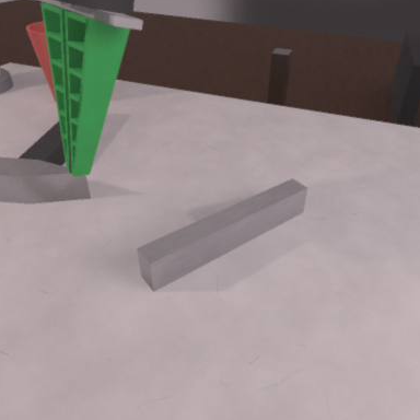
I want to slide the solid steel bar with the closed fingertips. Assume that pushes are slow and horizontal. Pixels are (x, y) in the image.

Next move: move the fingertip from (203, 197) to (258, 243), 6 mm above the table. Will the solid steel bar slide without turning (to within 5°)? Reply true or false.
false
